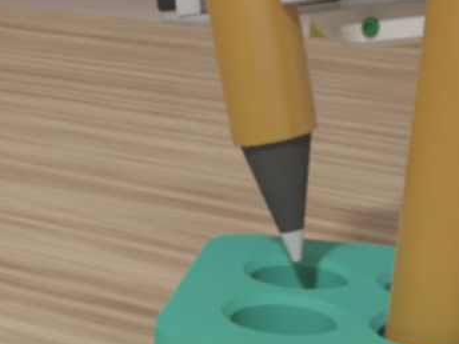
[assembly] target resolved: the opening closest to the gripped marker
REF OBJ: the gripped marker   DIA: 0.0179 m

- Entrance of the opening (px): (299, 271)
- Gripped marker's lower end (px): (296, 260)
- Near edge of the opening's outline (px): (298, 286)
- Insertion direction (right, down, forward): [-0.02, 0.92, 0.39]
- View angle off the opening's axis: 73°
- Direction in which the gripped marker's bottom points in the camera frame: [0.22, 0.92, 0.31]
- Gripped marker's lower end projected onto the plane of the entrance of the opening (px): (295, 273)
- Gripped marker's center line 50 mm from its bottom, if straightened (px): (319, 17)

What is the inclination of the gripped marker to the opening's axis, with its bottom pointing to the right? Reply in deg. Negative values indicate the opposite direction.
+15

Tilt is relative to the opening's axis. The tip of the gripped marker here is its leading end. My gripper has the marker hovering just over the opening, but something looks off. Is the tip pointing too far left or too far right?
Too far right.

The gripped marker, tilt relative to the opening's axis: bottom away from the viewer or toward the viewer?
Toward

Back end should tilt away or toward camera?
toward

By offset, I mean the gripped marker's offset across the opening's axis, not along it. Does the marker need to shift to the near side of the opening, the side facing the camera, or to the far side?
far
